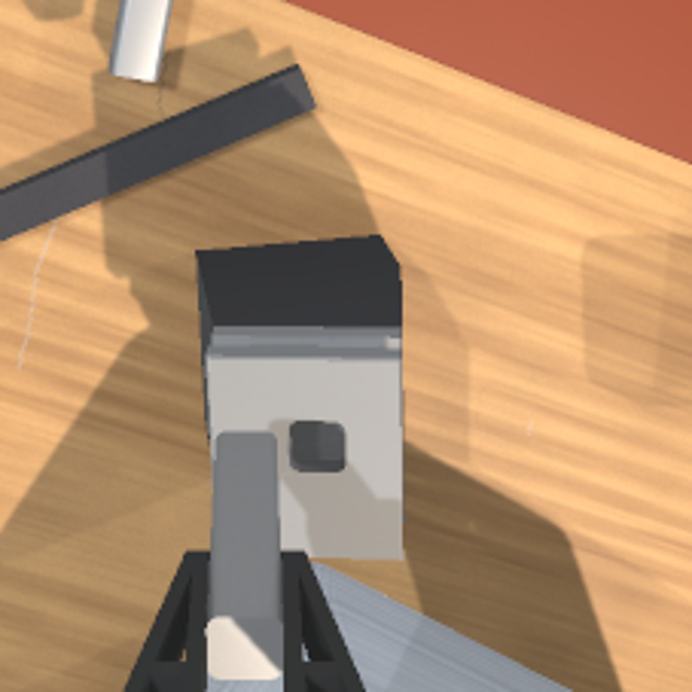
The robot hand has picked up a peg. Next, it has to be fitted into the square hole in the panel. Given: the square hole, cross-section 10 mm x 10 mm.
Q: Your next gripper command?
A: Tilt the peg's tail end 7 degrees left and 2 degrees to the near side, pivoting on its tip. Twist it 3 degrees counterclockwise, as seen from its tail end. Move the peg 11.2 mm right and 9.6 mm to the far side. Then push it straight in.
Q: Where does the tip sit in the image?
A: [246, 458]
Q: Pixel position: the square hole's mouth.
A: [317, 447]
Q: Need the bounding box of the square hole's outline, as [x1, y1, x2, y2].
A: [287, 420, 346, 473]
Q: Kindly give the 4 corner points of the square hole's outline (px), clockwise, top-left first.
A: [287, 420], [345, 421], [346, 473], [289, 471]
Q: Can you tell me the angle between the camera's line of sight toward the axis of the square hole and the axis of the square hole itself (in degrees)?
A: 31 degrees
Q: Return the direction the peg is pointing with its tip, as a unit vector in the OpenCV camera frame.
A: [0.00, -0.31, 0.95]
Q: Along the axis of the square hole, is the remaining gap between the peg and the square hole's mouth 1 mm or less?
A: No
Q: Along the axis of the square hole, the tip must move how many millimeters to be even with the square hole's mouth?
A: 22.6 mm
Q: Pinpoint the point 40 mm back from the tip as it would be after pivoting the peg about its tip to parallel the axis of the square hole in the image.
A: [210, 631]
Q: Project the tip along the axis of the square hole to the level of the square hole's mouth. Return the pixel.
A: [260, 387]
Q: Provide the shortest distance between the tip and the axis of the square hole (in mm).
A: 14.8 mm
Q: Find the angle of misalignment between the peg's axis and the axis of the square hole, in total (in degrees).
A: 7 degrees
